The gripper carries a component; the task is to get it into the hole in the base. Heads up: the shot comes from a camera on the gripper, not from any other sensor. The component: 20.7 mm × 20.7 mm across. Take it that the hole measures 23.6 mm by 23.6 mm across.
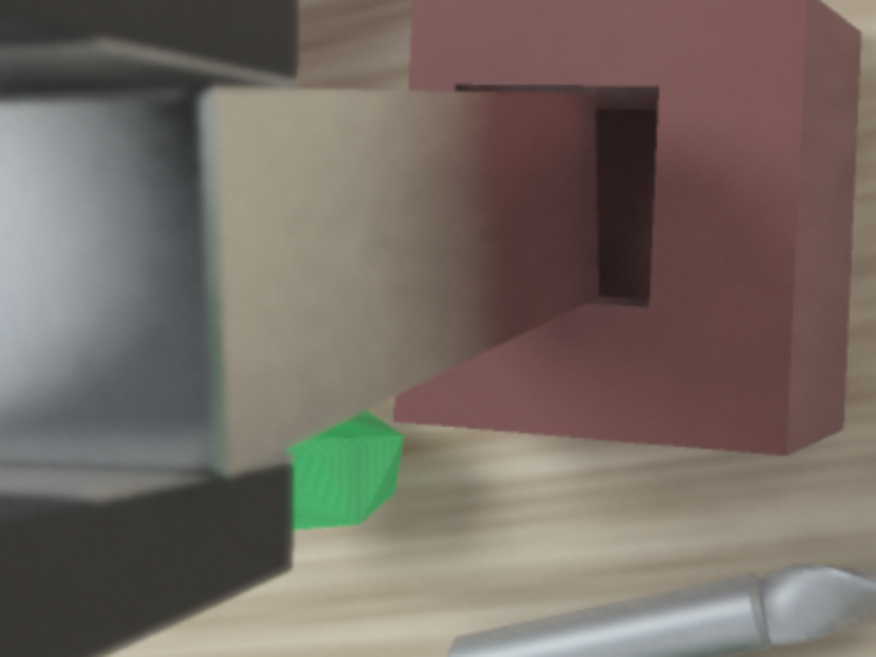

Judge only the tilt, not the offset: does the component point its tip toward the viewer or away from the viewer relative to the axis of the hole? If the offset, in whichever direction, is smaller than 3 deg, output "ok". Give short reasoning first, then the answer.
If it were straight, the component would be seen about 21° from end-on
It's seen about 16° from end-on
Its tail end leans 21 - 16 = 5° toward the viewer, so its tip points away from the viewer
=> Away
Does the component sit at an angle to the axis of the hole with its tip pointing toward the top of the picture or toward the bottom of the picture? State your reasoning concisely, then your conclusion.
Tip at (500, 196)
50 mm back along its center line: (322, 230)
If it were straight, that would be at (269, 169)
The difference has a component of 53.5 px toward the bottom of the picture
At about 12.98 px/mm, that's 53.5 / 12.98 = 4.1 mm
Its tail end leans asin(4.1 / 50) = 5° that way, so its tip points toward the top of the picture
=> Up
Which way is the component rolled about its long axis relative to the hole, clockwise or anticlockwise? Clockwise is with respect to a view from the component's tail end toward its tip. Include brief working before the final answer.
Across its tip, its midline runs from (498, 101) to (502, 290)
Matched to the hole, that would run from (502, 101) to (498, 290)
So it's rolled about 2° anticlockwise
=> Anticlockwise
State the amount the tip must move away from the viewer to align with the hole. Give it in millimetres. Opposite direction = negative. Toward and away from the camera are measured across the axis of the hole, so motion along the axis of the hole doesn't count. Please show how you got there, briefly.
Tip at (500, 196), hole at (549, 193)
Gap along the axis ≈ 11.0 mm
Pushed straight in, it lands at (536, 200)
Its miss has a component of 12.4 px away from the viewer
Scale that way ≈ 8.61 px/mm
Offset = 12.4 / 8.61 = 1.4 mm
=> -1.4
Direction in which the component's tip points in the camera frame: [0.28, -0.08, 0.96]
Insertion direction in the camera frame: [0.36, 0.02, 0.93]
